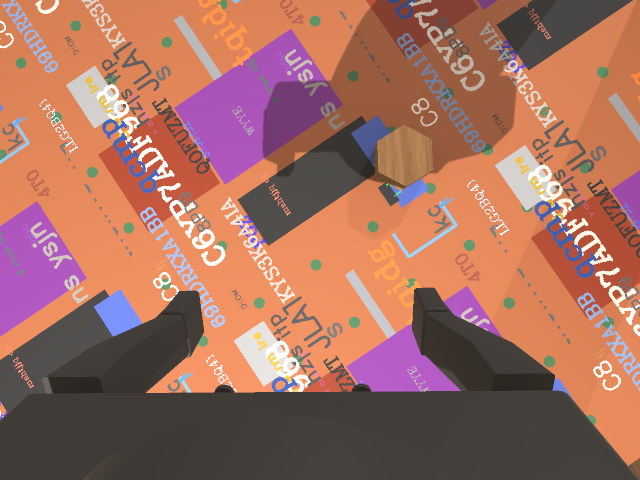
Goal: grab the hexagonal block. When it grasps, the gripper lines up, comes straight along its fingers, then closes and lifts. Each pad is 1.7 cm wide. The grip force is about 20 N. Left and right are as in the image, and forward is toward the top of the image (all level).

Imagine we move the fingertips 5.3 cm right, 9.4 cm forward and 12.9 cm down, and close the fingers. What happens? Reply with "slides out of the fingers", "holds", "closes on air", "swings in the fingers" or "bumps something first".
holds

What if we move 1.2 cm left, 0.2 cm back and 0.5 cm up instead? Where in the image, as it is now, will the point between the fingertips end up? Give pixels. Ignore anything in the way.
[273, 318]

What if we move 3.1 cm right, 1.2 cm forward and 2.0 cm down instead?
[378, 278]

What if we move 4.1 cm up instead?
[298, 332]

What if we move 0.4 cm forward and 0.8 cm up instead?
[305, 304]
